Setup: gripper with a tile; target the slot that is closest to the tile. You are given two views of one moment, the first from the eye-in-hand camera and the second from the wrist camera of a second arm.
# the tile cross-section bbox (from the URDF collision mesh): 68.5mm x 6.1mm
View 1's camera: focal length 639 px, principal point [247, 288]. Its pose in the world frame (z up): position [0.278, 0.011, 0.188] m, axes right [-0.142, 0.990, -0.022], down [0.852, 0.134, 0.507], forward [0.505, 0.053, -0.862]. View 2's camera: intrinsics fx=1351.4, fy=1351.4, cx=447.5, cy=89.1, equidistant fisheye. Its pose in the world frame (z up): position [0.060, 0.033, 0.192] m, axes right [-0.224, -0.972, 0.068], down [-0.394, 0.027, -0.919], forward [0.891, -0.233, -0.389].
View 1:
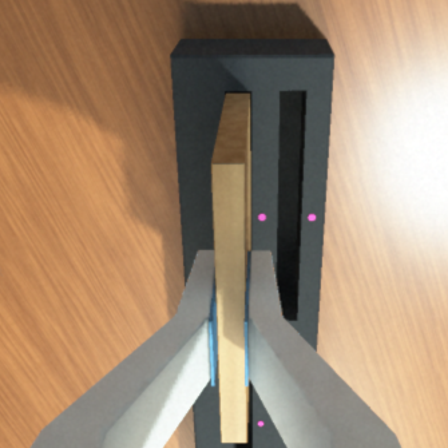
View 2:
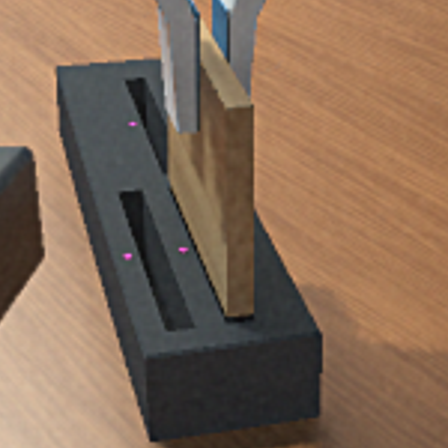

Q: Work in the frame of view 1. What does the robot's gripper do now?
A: It's lined up and straight, so guide it straight in.
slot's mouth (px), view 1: [239, 216]
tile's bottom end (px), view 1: [239, 218]
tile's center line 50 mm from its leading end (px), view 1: [231, 316]
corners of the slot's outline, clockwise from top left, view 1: [224, 90], [251, 90], [252, 320], [230, 320]
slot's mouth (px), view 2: [207, 248]
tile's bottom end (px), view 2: [207, 243]
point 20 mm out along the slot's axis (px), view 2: [206, 176]
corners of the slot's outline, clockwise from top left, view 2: [168, 186], [192, 184], [255, 320], [226, 324]
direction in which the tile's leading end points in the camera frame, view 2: [-0.07, 0.92, 0.39]
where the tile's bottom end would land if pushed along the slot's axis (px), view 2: [207, 248]
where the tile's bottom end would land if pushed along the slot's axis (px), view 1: [239, 216]
